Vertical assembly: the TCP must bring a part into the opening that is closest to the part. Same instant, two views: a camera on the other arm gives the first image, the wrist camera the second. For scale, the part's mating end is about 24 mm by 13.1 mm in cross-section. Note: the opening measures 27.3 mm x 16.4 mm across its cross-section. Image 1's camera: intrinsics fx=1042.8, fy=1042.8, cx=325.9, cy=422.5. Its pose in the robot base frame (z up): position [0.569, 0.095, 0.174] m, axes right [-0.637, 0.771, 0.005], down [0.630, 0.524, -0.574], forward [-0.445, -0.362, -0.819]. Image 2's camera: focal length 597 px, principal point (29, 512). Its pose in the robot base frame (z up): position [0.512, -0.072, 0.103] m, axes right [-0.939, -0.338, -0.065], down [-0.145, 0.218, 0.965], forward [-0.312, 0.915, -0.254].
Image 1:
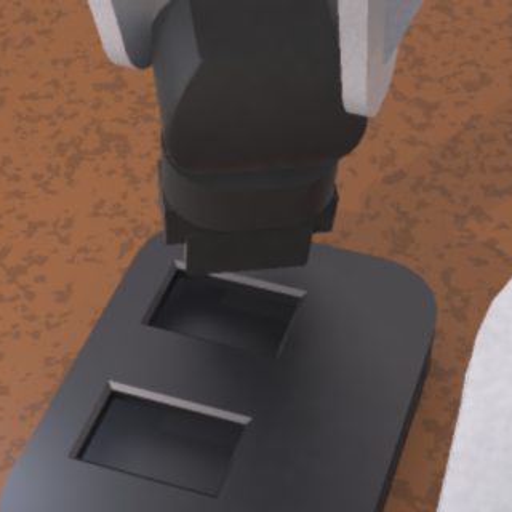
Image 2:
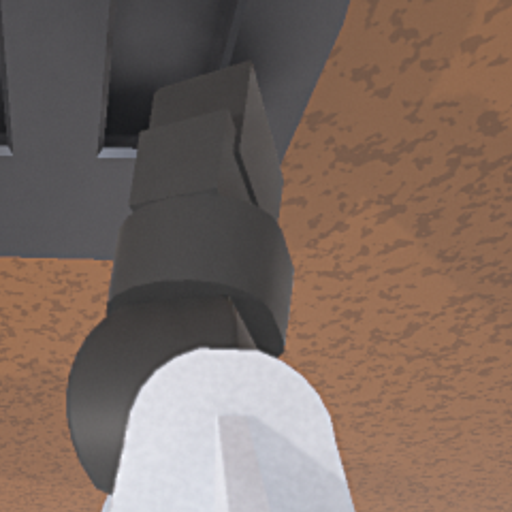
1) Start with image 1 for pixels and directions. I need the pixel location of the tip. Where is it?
(242, 245)
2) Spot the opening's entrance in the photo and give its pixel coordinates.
(224, 307)
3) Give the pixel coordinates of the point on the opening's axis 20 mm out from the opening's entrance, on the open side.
(216, 236)
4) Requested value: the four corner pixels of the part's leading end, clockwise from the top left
(181, 224), (292, 216), (303, 266), (189, 275)
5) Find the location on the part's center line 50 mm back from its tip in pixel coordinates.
(260, 57)
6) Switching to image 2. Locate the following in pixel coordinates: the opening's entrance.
(163, 79)
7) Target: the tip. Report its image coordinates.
(224, 133)
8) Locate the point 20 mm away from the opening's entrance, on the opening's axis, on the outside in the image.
(162, 186)
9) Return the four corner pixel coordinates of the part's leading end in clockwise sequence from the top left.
(159, 88), (251, 59), (281, 172), (205, 188)
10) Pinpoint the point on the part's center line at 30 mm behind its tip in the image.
(197, 323)
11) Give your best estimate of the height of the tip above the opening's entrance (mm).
9.0 mm
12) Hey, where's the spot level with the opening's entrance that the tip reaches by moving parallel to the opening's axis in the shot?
(223, 86)
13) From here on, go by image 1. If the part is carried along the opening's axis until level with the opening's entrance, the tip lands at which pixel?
(244, 276)
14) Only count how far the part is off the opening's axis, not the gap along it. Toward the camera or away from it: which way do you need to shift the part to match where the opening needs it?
Toward
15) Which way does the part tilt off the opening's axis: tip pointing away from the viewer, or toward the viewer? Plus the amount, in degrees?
Away, 9°
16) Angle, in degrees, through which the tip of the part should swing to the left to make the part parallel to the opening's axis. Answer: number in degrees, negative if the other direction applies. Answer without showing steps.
-6
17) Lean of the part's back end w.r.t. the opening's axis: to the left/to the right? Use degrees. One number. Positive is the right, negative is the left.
6
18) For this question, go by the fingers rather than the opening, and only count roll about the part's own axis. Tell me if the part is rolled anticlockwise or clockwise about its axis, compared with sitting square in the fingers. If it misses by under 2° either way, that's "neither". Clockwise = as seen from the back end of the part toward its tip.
Anticlockwise
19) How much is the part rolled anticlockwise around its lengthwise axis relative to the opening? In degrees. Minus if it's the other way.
29
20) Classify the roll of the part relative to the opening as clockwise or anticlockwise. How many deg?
Anticlockwise, 29°
